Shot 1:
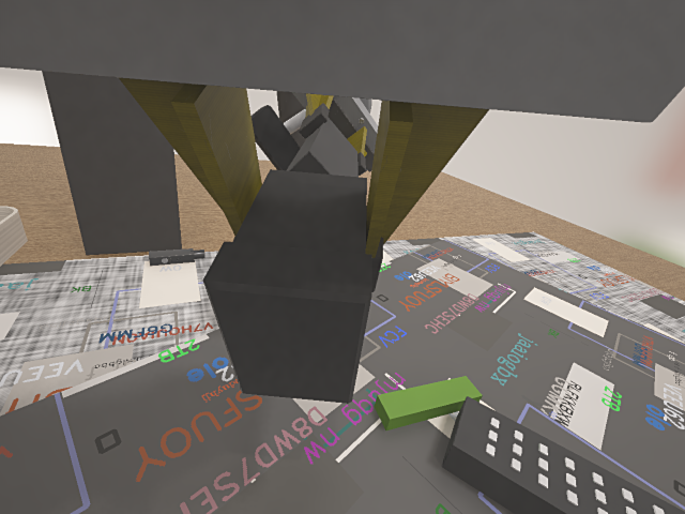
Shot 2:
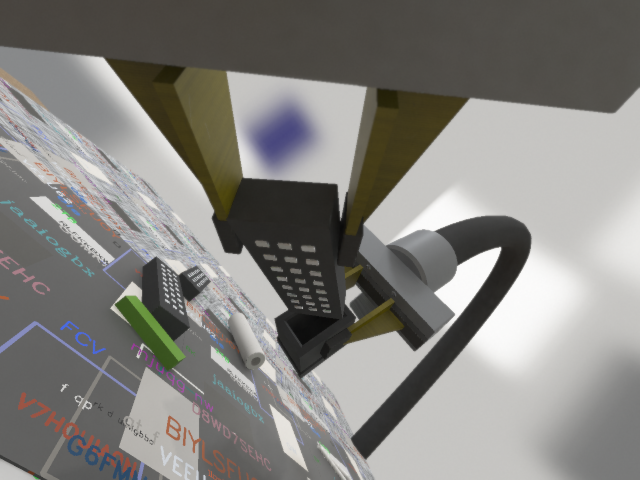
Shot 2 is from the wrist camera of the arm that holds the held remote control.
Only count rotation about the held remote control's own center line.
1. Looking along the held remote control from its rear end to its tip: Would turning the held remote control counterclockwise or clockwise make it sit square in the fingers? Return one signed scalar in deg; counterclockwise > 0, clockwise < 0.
4
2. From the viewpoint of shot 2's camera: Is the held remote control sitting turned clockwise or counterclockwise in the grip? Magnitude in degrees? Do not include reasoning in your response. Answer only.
Clockwise, 4 degrees
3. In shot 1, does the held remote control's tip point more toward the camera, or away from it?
Toward
